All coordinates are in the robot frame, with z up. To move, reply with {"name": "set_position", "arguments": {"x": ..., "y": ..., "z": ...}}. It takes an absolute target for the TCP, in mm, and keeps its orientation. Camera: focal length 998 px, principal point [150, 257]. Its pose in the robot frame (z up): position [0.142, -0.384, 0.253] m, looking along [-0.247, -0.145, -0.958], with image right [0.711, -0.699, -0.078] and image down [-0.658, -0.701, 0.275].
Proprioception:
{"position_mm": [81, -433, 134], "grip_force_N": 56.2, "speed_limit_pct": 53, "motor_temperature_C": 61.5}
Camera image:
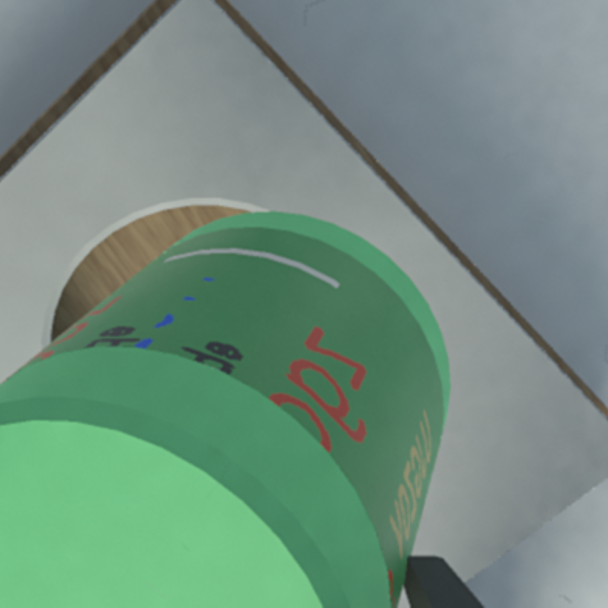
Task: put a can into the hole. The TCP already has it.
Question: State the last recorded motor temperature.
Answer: 61.5 C
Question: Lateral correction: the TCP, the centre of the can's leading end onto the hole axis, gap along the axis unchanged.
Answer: {"name": "set_position", "arguments": {"x": 60, "y": -436, "z": 134}}
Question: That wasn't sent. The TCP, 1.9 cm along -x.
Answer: {"name": "set_position", "arguments": {"x": 62, "y": -433, "z": 134}}
